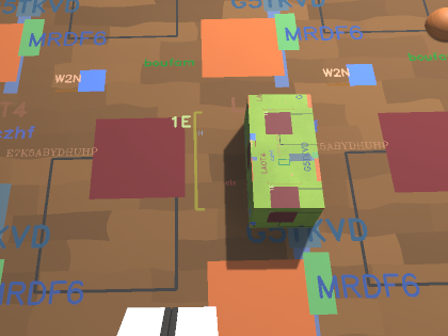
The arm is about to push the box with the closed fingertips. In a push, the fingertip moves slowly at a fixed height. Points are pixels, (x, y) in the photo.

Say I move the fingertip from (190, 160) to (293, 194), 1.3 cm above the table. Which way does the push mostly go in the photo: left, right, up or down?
right

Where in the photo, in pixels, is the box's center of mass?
(279, 160)

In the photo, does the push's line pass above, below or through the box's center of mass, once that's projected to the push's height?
Below it

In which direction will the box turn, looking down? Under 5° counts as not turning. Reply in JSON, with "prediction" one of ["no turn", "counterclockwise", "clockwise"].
{"prediction": "counterclockwise"}
